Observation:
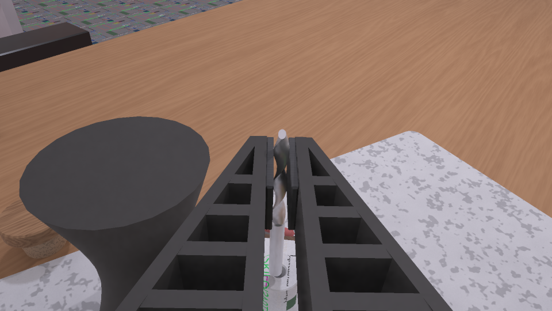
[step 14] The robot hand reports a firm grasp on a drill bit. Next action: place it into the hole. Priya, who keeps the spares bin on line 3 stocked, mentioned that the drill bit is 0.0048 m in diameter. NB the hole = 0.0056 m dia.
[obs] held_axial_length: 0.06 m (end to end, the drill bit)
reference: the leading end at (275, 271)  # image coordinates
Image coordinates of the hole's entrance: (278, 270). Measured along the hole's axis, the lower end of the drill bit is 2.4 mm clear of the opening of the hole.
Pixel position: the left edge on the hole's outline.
(271, 270)

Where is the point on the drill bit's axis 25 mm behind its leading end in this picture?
(277, 224)

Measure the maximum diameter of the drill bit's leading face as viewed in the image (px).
10

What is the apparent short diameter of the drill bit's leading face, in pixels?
9

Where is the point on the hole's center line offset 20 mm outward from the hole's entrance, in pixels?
(280, 234)

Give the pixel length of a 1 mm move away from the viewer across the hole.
2.3

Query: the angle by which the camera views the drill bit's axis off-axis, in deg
36

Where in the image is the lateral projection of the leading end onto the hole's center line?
(278, 266)

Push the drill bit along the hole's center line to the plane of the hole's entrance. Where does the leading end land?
(275, 275)

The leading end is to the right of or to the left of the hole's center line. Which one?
Left

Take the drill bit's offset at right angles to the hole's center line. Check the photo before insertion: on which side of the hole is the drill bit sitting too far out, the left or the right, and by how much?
The left, 1.2 mm

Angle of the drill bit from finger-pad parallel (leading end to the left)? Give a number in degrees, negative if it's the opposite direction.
0

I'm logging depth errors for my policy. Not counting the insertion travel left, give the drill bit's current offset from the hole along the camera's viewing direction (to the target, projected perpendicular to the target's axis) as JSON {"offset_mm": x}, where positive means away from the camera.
{"offset_mm": -2.3}

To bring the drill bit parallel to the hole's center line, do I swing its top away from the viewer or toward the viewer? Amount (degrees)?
0°
